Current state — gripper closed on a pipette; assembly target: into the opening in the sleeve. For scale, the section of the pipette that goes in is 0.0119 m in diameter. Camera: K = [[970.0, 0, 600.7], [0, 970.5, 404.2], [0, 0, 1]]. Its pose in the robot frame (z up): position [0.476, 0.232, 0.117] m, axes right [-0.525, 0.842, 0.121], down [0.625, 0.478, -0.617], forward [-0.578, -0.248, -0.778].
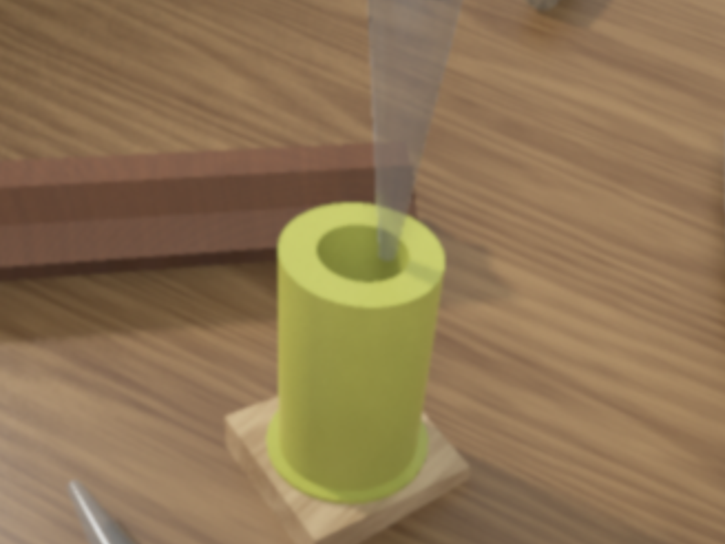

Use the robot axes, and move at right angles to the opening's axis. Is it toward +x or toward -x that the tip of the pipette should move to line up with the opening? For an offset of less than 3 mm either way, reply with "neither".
neither
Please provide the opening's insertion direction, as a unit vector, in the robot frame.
[0.14, -0.05, -0.99]
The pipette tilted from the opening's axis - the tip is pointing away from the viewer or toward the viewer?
Toward
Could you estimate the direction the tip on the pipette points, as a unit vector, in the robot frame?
[0.19, -0.02, -0.98]
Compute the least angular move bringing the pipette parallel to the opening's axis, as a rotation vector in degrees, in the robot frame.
[-2, 3, 0]
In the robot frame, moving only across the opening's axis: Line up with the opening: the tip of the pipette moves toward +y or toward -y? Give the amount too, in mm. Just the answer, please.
-y, 3.0 mm
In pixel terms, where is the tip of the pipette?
(387, 255)
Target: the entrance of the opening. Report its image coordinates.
(363, 252)
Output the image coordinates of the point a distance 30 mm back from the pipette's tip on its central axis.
(407, 66)
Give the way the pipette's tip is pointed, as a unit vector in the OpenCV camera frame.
[-0.23, 0.71, 0.66]
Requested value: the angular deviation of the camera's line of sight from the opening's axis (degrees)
51°
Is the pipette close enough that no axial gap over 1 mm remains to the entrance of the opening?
Yes
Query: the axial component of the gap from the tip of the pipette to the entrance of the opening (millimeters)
0.2 mm
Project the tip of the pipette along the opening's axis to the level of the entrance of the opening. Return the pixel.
(387, 256)
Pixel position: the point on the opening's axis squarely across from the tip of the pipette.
(363, 251)
